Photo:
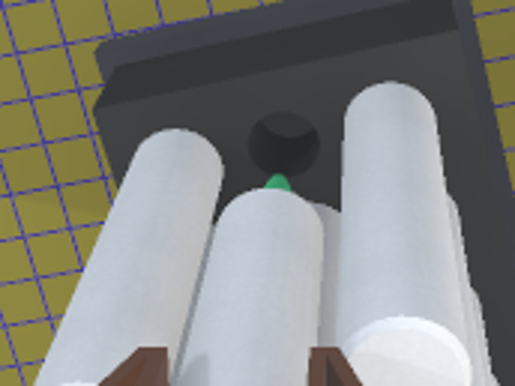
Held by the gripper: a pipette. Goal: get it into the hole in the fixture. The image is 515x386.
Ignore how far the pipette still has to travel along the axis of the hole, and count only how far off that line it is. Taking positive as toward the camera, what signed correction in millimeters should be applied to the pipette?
-1.2 mm
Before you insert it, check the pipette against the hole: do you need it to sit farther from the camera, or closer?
Farther
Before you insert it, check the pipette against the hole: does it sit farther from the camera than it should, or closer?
Closer
